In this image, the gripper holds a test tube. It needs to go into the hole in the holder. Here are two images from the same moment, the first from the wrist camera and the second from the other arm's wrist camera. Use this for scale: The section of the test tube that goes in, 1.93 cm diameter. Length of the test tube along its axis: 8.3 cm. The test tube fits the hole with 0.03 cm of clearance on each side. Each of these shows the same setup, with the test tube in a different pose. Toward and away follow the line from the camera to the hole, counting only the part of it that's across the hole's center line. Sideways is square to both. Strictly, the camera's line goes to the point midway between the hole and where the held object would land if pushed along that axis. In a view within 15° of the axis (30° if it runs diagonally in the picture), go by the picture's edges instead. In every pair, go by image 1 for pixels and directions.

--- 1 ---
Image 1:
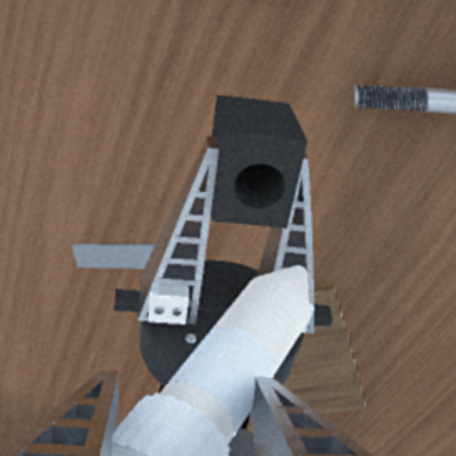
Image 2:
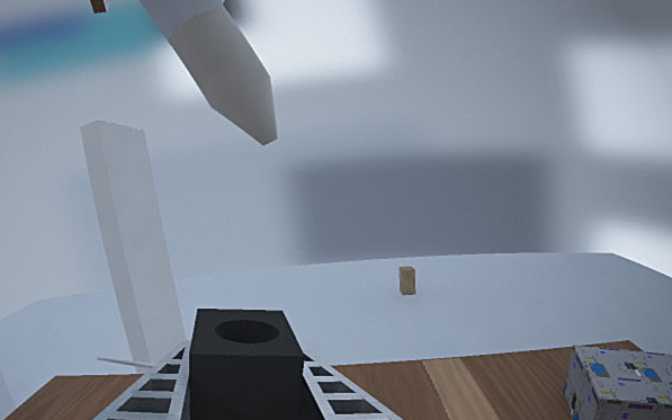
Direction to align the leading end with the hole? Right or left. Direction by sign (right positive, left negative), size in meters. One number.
-0.0058
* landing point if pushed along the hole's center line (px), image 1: (273, 180)

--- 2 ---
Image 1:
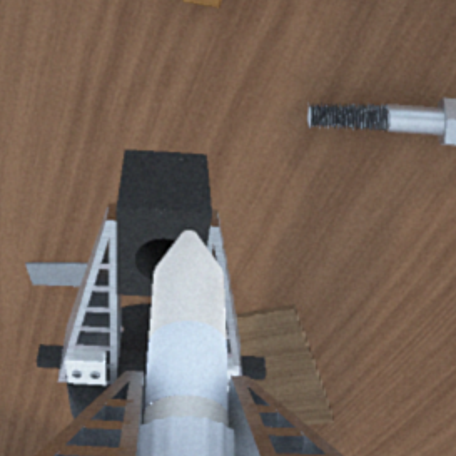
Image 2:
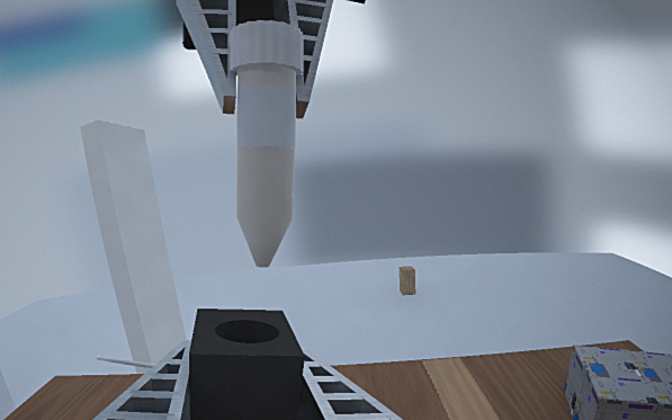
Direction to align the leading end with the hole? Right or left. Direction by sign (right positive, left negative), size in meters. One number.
-0.0082
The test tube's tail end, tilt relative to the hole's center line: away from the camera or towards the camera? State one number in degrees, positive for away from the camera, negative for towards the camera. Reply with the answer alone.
+3
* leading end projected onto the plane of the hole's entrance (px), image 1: (188, 206)

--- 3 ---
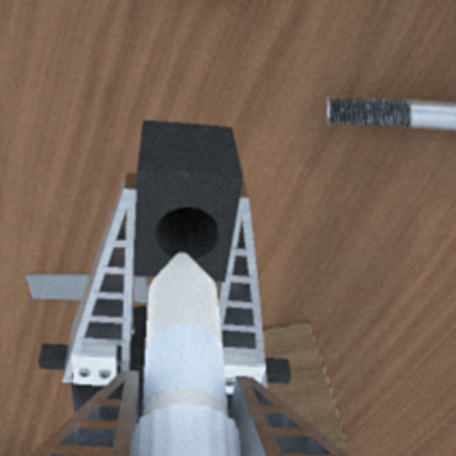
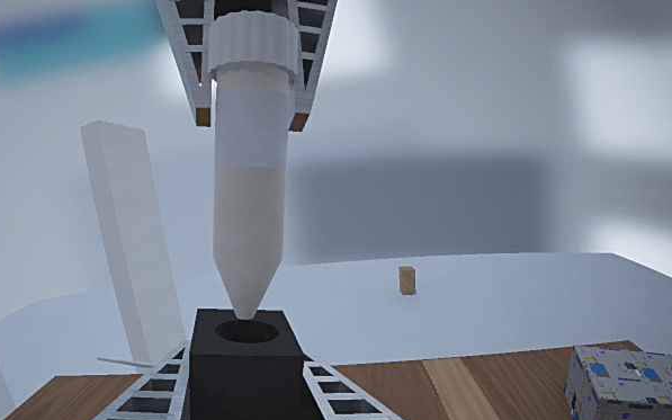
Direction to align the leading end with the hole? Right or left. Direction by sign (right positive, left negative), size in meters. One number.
+0.0018
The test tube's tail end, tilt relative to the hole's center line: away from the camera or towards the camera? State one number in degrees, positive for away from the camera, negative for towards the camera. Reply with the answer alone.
-2
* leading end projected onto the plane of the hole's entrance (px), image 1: (181, 247)

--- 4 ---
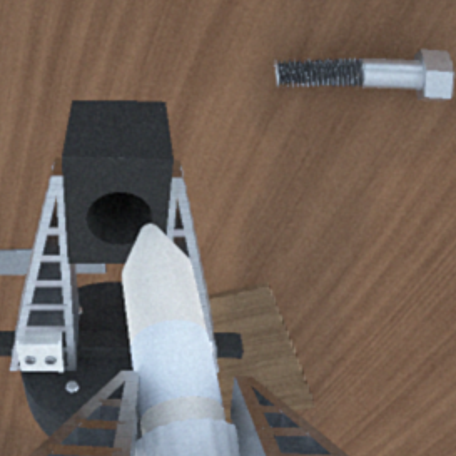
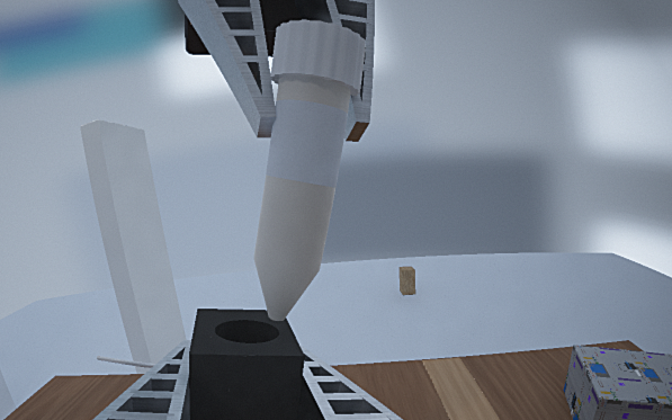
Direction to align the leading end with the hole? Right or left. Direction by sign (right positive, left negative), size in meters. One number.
-0.0087
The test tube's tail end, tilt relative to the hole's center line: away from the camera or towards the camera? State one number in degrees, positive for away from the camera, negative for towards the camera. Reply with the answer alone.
+5
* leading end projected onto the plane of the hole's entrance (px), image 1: (148, 220)

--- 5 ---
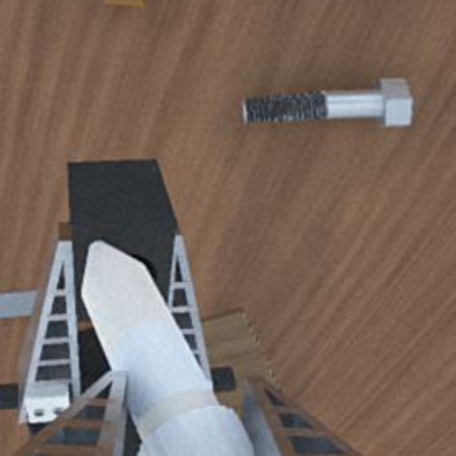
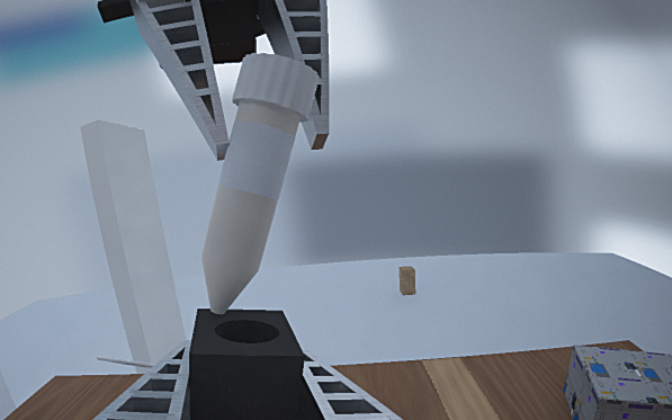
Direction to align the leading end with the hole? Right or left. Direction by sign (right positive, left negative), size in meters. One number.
+0.0072
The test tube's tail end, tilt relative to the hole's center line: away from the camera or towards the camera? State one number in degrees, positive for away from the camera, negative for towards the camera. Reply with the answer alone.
+4
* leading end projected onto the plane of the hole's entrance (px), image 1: (96, 244)
